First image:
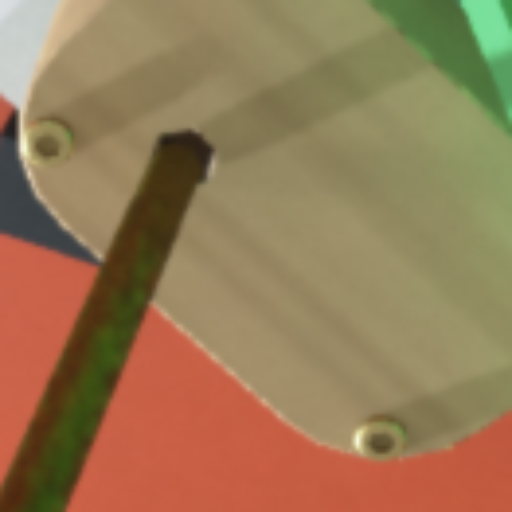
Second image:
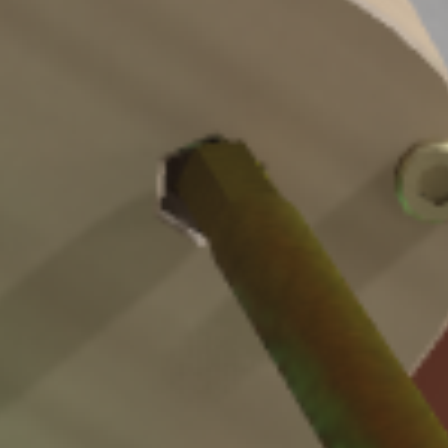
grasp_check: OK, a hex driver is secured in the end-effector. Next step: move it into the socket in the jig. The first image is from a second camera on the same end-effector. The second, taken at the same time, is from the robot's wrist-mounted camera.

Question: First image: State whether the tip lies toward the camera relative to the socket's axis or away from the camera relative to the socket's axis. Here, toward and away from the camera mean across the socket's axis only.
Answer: away
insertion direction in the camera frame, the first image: [0.24, -0.55, 0.80]
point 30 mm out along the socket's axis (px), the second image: (272, 390)
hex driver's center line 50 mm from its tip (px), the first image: (39, 485)
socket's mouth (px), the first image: (184, 157)

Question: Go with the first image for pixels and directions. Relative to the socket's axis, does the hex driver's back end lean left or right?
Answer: left
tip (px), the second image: (220, 179)
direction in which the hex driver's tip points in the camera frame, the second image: [-0.35, -0.28, 0.90]
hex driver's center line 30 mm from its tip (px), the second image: (345, 378)
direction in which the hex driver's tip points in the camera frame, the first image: [0.33, -0.52, 0.79]
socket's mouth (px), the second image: (209, 190)

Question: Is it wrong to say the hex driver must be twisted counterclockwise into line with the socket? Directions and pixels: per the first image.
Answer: No

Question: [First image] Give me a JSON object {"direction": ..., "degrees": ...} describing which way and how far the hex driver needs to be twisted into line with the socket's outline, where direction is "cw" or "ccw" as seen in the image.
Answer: {"direction": "ccw", "degrees": 20}

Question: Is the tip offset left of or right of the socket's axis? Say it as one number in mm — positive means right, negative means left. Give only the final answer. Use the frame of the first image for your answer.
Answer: -1

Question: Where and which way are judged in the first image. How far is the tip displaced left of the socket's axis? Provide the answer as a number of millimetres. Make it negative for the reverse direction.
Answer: 1
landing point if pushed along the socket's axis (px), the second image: (220, 177)
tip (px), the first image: (176, 165)

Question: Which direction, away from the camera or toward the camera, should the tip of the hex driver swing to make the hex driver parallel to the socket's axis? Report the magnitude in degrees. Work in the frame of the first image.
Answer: 0 degrees
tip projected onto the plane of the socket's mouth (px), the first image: (176, 163)
